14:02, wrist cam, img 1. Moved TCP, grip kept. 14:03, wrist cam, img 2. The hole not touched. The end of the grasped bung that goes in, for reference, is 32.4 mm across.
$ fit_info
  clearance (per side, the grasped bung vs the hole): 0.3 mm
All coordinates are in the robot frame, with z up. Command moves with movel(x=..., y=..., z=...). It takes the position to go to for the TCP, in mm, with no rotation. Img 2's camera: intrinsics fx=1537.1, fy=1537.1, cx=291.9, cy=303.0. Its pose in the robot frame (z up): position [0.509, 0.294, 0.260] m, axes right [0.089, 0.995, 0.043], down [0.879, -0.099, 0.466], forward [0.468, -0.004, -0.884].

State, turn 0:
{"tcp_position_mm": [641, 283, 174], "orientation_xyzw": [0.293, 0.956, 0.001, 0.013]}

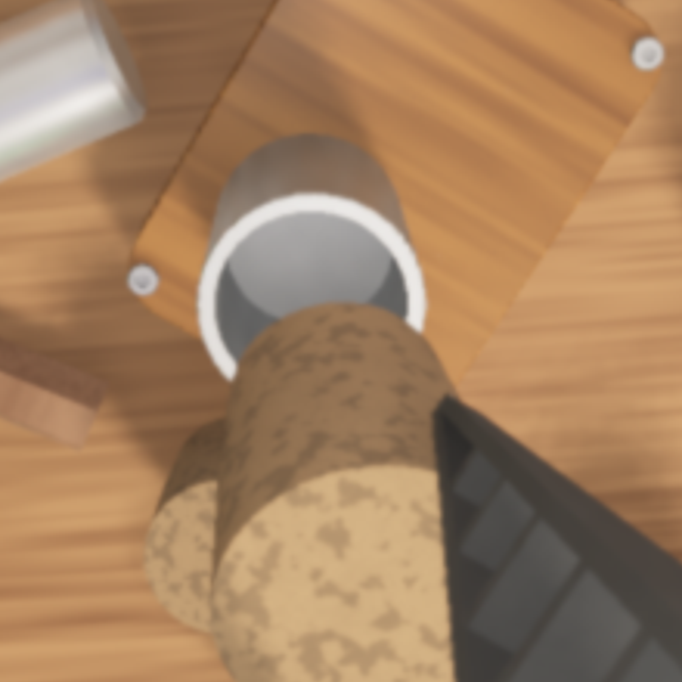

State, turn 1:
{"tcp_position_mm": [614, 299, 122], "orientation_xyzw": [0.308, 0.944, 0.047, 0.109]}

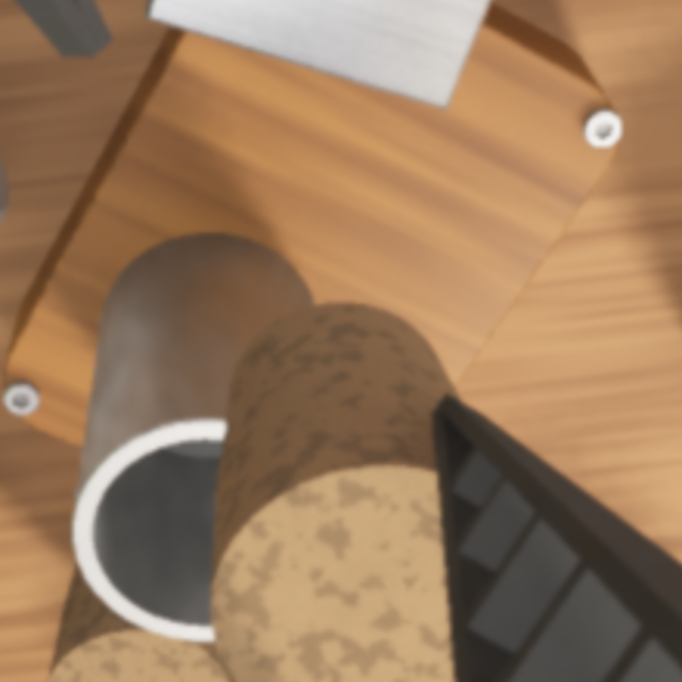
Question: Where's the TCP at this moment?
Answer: [614, 299, 122]
